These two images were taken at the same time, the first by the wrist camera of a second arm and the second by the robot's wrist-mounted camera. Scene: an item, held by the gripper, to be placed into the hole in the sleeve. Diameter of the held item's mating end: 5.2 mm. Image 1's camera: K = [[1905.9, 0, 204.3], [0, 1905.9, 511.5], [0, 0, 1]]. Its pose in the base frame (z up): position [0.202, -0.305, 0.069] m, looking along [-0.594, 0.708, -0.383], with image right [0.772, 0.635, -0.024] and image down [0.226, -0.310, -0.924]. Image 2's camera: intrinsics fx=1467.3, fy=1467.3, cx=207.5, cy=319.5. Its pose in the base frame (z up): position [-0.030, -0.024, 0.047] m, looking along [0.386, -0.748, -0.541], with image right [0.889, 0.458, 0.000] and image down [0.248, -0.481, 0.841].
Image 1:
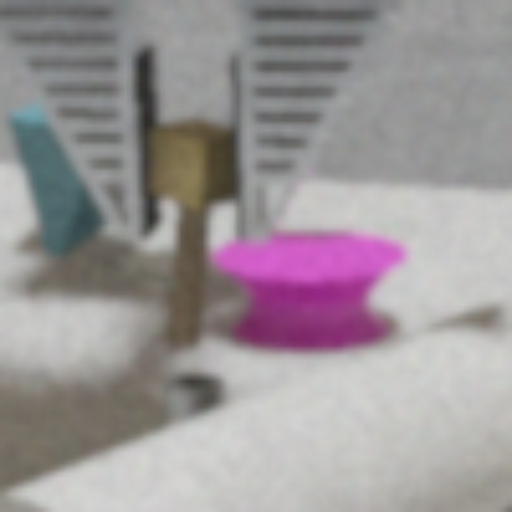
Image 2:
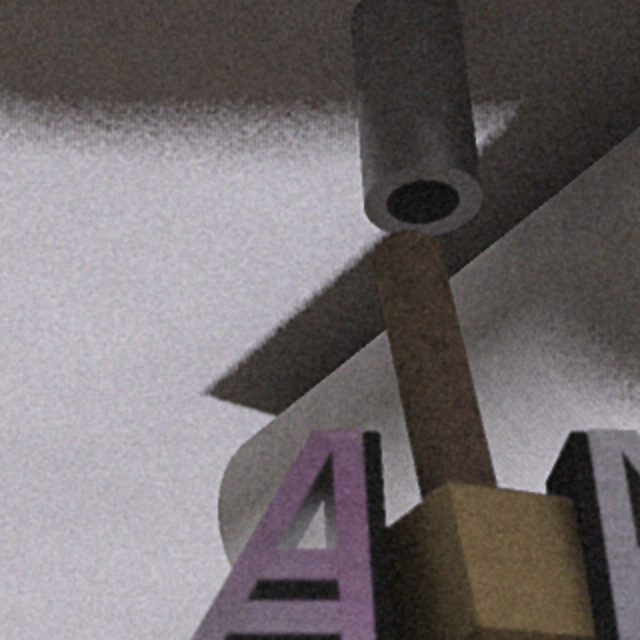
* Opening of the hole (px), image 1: (194, 381)
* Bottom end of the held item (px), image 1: (183, 347)
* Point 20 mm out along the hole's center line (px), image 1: (191, 251)
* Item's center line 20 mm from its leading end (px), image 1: (193, 217)
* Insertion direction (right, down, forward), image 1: [0.02, 0.92, 0.38]
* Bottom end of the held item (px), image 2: (404, 243)
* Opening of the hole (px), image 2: (423, 202)
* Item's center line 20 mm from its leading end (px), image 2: (456, 481)
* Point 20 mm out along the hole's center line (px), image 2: (445, 428)
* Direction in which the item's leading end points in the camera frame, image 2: [-0.11, -0.84, 0.54]
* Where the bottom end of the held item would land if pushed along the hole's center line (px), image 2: (399, 191)
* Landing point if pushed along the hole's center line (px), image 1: (183, 378)

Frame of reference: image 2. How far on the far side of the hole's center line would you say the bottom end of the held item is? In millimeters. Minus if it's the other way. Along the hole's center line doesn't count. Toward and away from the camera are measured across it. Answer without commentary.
-1.7

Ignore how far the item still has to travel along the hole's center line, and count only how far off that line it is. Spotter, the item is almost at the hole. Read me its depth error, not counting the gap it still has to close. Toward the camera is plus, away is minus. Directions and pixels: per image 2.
+1.7 mm

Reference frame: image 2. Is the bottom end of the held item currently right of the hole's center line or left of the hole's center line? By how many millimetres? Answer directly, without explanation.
Left, 1.7 mm

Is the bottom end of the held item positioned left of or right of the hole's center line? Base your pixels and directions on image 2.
Left

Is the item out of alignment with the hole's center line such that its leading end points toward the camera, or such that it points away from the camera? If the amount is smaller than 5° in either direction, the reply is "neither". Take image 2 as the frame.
neither

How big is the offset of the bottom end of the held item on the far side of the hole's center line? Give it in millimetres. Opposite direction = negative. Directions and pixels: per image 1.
1.8
